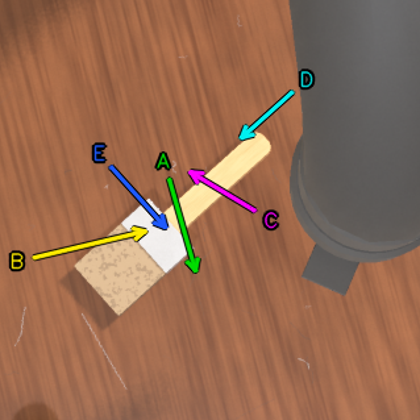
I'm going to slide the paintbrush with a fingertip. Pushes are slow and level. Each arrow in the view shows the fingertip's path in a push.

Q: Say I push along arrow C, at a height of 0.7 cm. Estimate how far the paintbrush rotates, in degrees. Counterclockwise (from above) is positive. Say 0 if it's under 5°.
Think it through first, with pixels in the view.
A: The push goes from [254, 210] to [191, 172].
In the view, it goes mostly left.
The center of mass is at [166, 229].
The push's line passes above the center of mass.
Pushing left, above the center of mass, turns it counterclockwise.
Answer: 24
